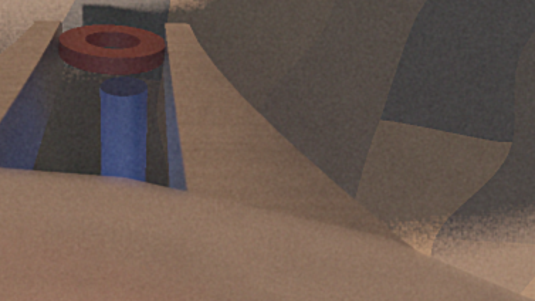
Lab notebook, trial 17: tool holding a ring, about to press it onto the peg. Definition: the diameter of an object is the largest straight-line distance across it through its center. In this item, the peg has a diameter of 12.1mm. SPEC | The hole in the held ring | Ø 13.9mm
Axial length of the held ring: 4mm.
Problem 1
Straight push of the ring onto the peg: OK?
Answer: Not yet. Tilt the ring's rear end 3 degrees to the left and 2 degrees toward the viewer, pivoting on its leading end. Move the ring 2.9 mm to the right. Then guide it straight on.
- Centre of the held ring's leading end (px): [112, 55]
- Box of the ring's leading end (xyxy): [58, 39, 164, 75]
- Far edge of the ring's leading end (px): [112, 39]
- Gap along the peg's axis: 8.6 mm
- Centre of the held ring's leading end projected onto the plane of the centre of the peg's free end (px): [112, 87]
